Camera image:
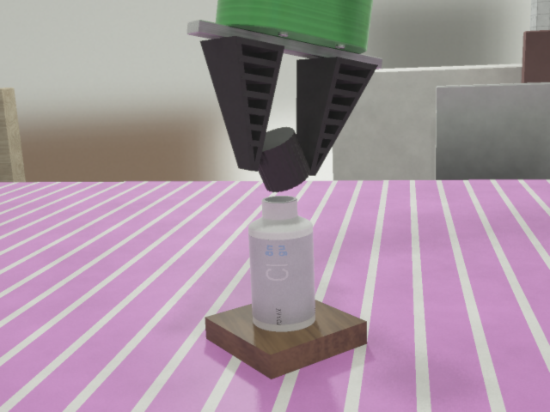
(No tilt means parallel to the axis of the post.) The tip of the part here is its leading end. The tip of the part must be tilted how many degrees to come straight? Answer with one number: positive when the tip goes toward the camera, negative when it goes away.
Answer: +16°
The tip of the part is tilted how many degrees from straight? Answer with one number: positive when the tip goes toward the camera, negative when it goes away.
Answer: -16°
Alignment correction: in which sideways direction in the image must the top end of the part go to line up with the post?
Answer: Right
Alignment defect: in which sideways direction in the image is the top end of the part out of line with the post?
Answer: Left
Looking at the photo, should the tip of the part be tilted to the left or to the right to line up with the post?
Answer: To the left.
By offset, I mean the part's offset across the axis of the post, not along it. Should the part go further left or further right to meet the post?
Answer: left
